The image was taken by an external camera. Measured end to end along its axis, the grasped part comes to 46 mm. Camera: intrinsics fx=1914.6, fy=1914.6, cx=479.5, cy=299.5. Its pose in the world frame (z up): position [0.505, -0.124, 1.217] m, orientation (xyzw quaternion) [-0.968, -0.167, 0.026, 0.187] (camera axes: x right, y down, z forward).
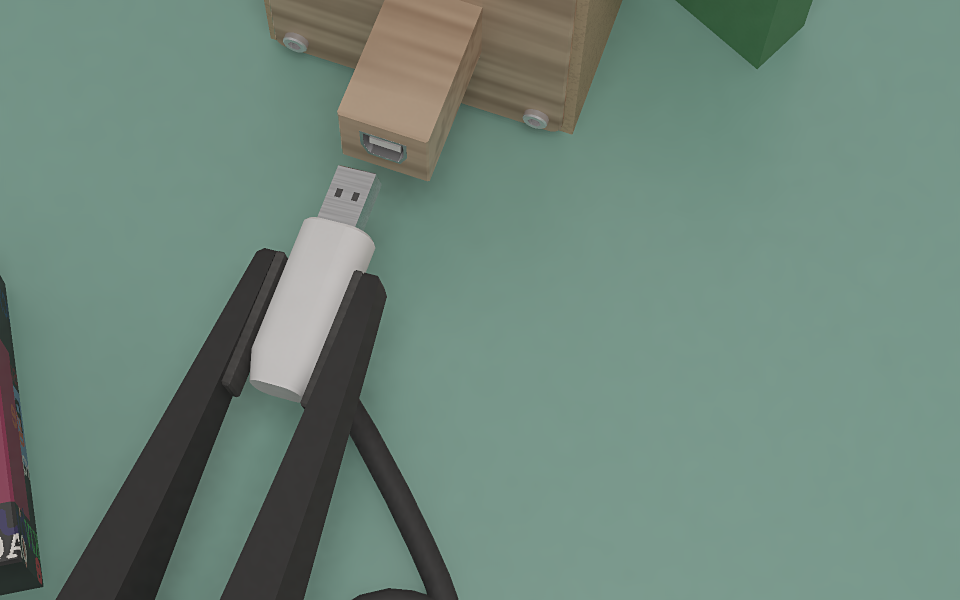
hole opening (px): (383, 148)
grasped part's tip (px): (362, 177)
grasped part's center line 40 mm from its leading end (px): (287, 364)
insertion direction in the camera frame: [0.33, -0.87, 0.35]
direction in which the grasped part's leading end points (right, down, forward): [0.33, -0.89, 0.32]
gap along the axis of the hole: 0.0064 m
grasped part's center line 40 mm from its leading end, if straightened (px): (286, 361)
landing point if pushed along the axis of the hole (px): (374, 149)
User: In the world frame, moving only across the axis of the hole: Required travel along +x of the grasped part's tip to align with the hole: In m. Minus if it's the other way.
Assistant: 0.0020
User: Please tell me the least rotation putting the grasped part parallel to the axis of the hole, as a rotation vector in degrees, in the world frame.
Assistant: [-2, 0, 0]
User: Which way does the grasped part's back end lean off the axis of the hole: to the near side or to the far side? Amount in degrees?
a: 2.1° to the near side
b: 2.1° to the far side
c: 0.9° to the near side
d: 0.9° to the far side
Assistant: b
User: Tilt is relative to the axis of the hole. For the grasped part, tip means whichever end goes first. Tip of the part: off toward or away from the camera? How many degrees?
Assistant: Toward, 2.1°
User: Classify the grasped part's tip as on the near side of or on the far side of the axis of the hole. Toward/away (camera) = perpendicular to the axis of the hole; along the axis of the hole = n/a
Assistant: far side
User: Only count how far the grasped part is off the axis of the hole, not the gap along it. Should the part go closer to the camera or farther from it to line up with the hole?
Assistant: Closer
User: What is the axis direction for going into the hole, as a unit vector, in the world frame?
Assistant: [0.00, 1.00, 0.00]
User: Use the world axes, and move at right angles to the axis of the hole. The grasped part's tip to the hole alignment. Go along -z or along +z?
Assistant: +z
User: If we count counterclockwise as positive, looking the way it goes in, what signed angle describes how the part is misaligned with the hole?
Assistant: 12.2°
